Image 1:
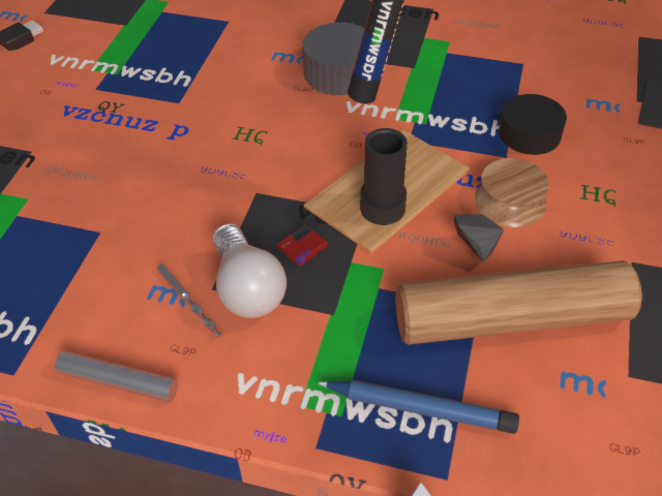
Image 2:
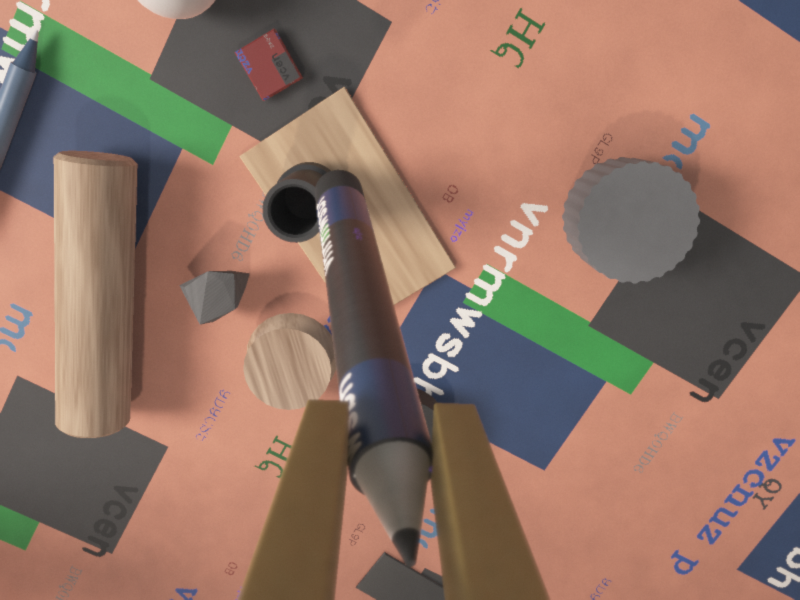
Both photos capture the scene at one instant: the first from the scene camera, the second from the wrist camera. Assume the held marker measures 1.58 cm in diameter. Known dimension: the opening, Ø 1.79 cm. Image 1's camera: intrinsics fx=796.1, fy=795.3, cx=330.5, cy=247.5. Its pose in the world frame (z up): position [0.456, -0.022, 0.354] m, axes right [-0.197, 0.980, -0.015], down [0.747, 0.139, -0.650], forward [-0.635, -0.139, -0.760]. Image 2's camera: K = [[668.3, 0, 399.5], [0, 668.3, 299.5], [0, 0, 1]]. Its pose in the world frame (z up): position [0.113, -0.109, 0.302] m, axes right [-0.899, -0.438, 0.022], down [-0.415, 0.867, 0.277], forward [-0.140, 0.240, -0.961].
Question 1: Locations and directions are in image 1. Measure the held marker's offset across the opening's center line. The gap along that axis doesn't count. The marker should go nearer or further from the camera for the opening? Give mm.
Nearer, 13.8 mm.
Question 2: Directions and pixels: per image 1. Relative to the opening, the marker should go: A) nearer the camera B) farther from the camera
A
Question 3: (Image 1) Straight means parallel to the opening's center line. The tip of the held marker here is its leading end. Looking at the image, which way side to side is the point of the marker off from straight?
Left
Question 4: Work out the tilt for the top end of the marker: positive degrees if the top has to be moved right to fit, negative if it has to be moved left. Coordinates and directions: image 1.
-13°
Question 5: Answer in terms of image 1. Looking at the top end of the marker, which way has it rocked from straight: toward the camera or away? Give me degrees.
Away from the camera, 13°
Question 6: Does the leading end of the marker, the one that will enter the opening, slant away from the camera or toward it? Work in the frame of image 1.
toward
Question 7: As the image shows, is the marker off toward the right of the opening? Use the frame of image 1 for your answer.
No
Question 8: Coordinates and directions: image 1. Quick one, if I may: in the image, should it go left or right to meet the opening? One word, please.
right
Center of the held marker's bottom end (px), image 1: (360, 97)
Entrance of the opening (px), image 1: (386, 141)
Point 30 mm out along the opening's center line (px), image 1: (388, 99)
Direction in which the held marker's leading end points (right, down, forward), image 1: [-0.23, 0.77, 0.59]
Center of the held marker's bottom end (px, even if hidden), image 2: (338, 190)
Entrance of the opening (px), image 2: (294, 211)
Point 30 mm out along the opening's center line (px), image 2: (282, 225)
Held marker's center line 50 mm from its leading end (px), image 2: (352, 264)
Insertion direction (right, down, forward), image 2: [-0.02, -0.28, 0.96]
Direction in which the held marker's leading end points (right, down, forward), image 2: [-0.15, -0.54, 0.83]
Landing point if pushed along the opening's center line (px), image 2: (342, 184)
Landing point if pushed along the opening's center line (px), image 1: (360, 124)
